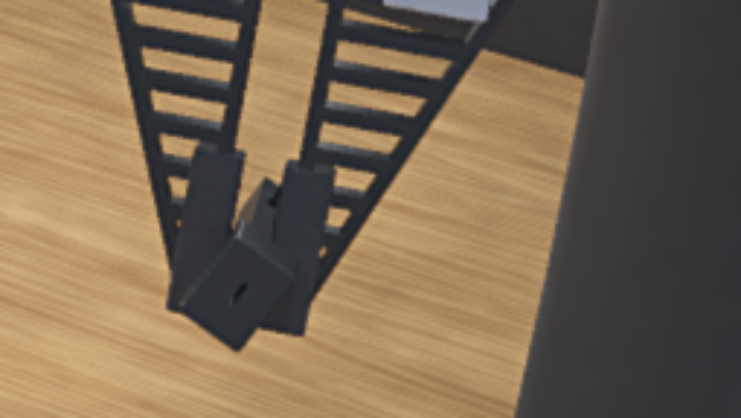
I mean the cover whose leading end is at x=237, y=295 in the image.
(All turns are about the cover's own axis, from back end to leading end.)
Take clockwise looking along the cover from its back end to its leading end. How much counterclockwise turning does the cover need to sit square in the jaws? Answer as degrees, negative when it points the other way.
-25.6
